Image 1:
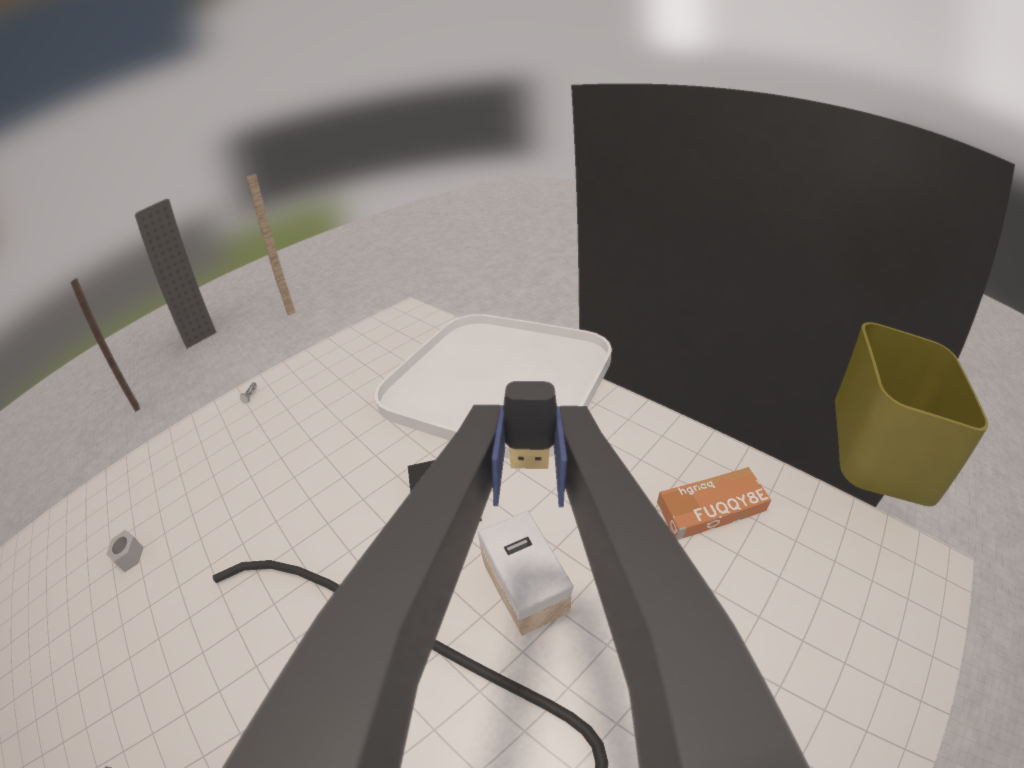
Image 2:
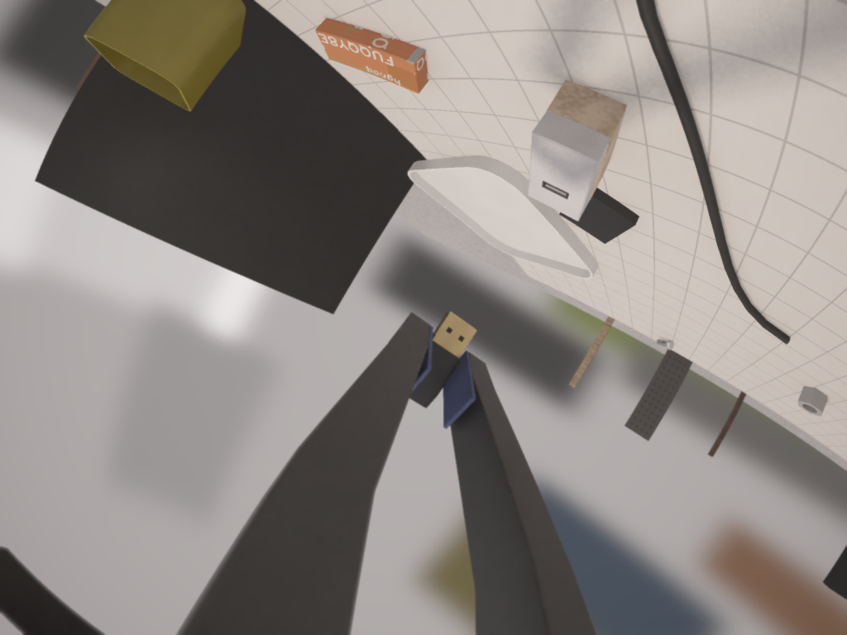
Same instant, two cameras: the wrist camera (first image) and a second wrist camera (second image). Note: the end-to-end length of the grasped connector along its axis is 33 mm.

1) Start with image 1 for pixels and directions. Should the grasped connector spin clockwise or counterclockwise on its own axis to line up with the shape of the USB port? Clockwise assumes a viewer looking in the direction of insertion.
counterclockwise

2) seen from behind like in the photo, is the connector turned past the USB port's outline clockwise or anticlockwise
clockwise

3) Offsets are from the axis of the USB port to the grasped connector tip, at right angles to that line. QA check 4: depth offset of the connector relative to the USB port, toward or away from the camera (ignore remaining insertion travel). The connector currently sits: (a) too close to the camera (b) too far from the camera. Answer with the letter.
a

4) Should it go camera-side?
No.
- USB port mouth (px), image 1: (518, 545)
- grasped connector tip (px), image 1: (529, 463)
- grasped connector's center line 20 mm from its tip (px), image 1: (529, 422)
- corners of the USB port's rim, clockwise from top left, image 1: (503, 546), (528, 536), (533, 544), (507, 555)
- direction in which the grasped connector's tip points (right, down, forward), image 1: [0.02, 0.72, 0.69]
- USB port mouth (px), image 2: (555, 190)
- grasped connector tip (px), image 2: (462, 320)
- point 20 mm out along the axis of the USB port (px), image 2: (533, 225)
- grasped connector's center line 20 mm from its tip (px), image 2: (431, 367)
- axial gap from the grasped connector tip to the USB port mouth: 69 mm
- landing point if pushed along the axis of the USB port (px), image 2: (551, 181)
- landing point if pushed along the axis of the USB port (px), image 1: (527, 552)

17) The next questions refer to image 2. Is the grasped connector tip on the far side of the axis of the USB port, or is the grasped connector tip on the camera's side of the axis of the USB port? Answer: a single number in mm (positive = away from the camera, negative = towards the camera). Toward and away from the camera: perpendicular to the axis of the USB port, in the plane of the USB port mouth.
-4

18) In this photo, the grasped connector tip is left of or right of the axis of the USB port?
left

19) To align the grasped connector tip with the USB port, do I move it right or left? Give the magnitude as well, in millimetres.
3 mm right
